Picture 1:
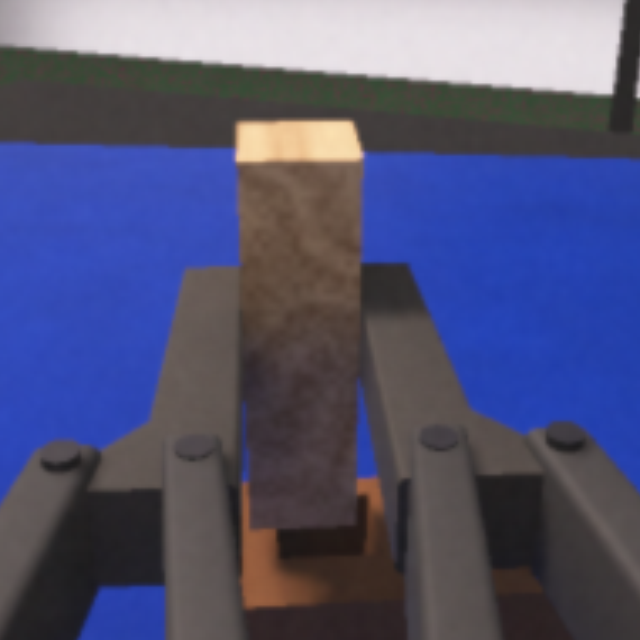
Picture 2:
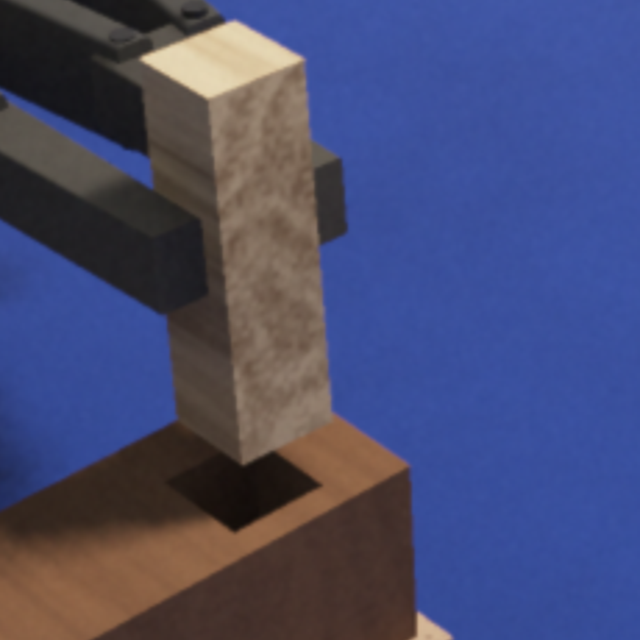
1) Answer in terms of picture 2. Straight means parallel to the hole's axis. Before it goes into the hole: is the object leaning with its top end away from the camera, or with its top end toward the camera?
away

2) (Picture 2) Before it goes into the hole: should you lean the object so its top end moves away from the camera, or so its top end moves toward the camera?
toward

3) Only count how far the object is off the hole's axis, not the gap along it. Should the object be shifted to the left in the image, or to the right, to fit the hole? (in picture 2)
It should be shifted to the left.

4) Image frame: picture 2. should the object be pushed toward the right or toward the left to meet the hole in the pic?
toward the left

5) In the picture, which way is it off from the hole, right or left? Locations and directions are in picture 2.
right

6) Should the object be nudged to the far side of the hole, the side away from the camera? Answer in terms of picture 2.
No

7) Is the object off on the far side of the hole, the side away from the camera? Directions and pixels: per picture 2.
Yes
